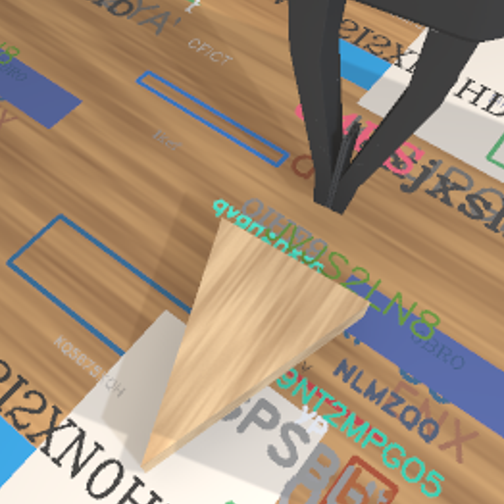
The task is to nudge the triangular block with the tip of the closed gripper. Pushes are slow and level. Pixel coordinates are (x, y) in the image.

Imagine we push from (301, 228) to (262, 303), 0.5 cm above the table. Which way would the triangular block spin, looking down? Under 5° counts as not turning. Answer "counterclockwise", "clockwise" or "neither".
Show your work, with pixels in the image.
In the image, it goes mostly down.
The center of mass is at (247, 327).
The push's line passes through the center of mass.
Pushing down, through the center of mass, slides it with almost no turn.
Answer: neither
